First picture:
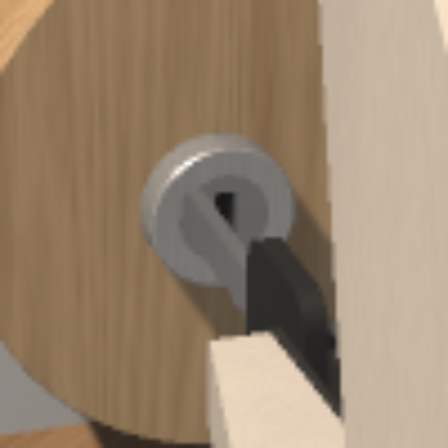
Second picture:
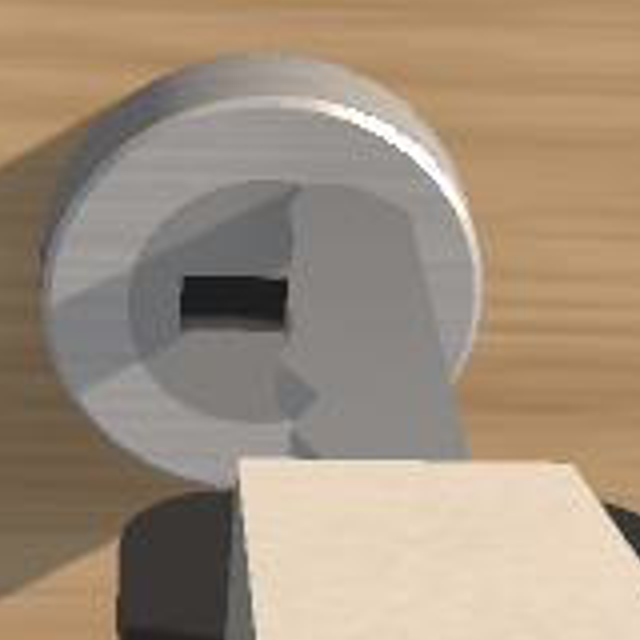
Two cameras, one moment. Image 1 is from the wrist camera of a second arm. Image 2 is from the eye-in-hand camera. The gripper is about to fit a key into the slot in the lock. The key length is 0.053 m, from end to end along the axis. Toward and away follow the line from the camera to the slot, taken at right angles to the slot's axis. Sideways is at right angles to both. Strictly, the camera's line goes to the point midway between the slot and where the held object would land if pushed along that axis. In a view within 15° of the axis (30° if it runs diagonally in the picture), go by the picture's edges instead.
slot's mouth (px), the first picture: [224, 218]
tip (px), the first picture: [188, 206]
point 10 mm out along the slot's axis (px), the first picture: [247, 247]
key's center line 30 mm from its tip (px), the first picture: [255, 299]
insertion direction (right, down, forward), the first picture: [-0.28, -0.36, 0.89]
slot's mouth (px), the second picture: [262, 304]
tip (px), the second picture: [325, 204]
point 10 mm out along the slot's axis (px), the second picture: [276, 401]
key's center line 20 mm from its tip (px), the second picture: [362, 399]
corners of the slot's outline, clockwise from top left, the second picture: [181, 275], [346, 277], [342, 332], [179, 329]
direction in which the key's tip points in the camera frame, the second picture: [0.00, -0.52, 0.85]
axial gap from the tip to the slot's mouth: 0.2 mm
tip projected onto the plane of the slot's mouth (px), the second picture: [325, 203]
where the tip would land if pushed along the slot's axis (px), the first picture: [188, 205]
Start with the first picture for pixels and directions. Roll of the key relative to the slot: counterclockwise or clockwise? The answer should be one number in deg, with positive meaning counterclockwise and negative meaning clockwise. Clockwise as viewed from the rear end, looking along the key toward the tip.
0
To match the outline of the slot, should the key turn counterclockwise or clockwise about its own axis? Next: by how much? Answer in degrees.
0°
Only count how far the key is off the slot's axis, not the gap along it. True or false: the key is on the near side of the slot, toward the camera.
True
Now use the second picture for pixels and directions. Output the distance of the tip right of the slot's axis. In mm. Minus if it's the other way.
3.8
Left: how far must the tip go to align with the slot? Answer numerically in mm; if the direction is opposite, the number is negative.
3.8
